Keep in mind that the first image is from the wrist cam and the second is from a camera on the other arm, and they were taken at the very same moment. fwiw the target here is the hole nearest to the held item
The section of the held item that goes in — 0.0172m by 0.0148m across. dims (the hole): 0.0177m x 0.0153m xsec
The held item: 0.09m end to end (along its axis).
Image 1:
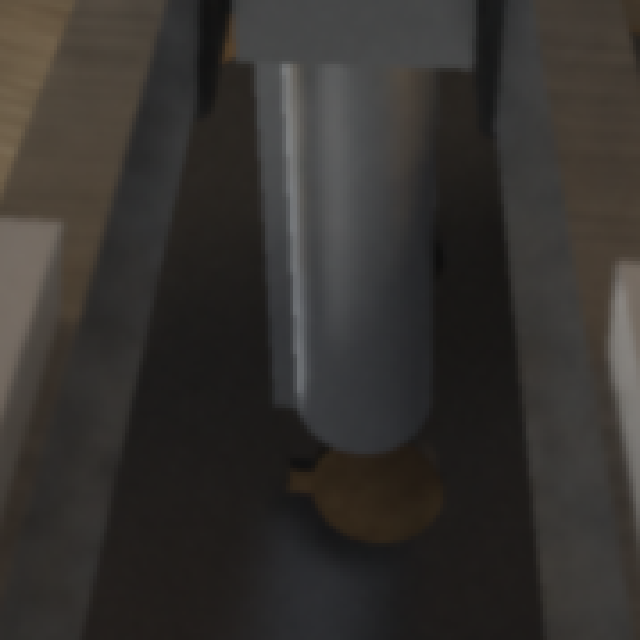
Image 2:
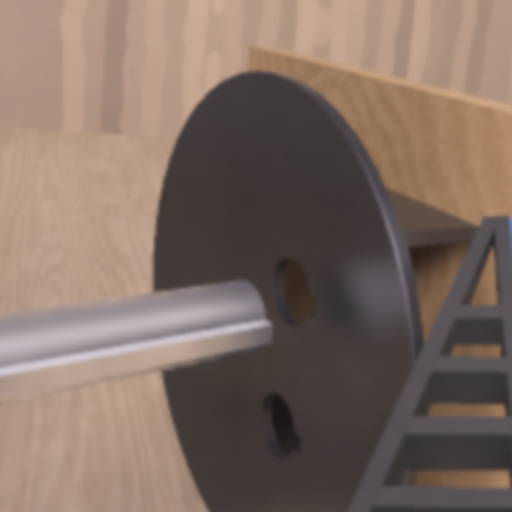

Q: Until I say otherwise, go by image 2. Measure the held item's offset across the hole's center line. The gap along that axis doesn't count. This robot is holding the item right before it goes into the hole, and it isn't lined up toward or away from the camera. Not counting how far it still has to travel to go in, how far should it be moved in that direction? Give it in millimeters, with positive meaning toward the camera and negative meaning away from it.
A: -0.7 mm
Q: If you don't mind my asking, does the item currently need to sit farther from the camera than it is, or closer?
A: farther
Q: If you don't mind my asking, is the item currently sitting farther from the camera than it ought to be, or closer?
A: closer
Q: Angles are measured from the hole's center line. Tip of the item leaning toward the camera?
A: No
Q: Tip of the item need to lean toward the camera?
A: Yes
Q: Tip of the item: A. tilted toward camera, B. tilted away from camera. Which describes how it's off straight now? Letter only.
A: B
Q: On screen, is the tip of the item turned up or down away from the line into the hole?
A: up
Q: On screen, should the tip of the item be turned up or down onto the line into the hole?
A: down
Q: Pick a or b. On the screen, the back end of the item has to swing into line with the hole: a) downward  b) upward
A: b
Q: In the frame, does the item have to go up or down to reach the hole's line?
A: It has to go up in the frame.
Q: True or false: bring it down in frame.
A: False
